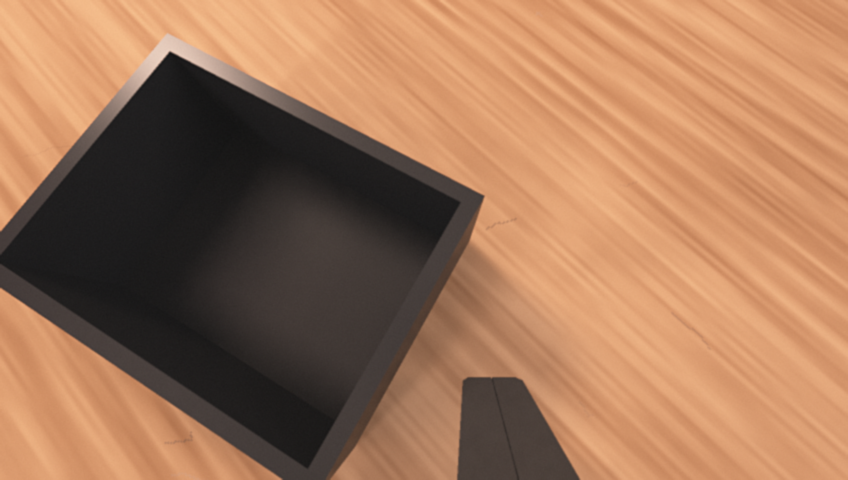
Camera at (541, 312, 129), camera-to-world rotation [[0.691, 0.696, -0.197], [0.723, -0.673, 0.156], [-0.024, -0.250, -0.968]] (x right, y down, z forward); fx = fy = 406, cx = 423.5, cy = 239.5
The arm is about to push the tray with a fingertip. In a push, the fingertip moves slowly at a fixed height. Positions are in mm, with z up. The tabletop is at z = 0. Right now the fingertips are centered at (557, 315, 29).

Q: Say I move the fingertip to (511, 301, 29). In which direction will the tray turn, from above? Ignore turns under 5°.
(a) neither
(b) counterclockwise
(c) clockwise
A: a

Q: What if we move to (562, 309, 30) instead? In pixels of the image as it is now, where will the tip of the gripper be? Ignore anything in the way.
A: (490, 420)

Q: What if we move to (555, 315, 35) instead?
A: (489, 381)
